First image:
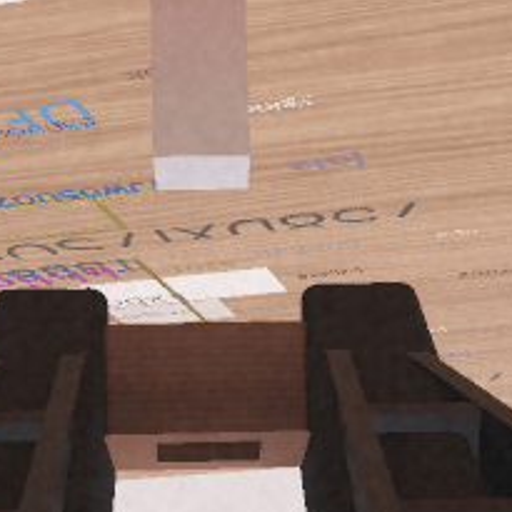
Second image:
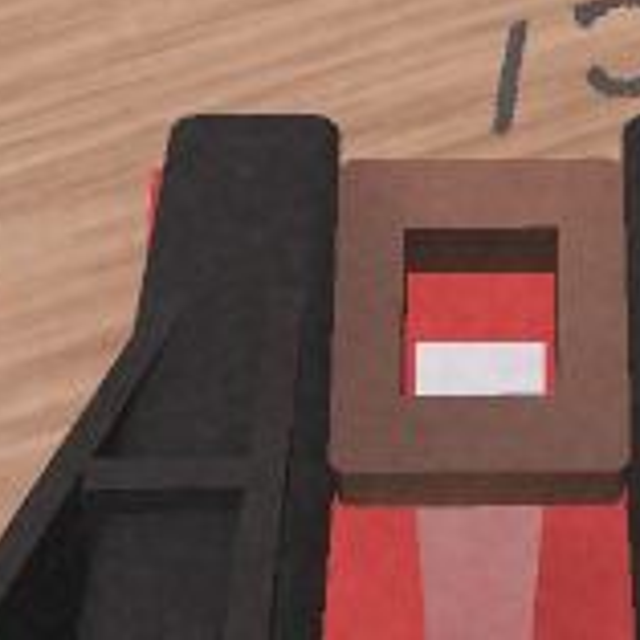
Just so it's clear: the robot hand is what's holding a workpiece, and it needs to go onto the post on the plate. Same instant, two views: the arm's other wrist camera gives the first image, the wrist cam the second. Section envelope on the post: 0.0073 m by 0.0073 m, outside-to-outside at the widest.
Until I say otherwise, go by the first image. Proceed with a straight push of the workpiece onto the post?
Yes. It's lined up and straight, so push it straight on.

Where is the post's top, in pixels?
(201, 173)

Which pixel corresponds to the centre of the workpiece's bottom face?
(205, 346)

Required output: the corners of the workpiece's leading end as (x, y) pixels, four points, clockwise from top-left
(102, 323), (307, 319), (297, 367), (114, 371)

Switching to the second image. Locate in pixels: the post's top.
(480, 412)

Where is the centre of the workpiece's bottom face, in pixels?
(480, 351)

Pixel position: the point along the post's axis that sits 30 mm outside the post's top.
(480, 259)

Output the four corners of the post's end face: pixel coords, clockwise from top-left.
(416, 343), (543, 342), (545, 483), (414, 484)

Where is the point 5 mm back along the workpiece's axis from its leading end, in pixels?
(480, 326)

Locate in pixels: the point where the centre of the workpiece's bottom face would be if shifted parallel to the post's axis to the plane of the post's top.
(480, 416)

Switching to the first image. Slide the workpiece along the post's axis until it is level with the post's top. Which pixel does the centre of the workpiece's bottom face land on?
(201, 172)
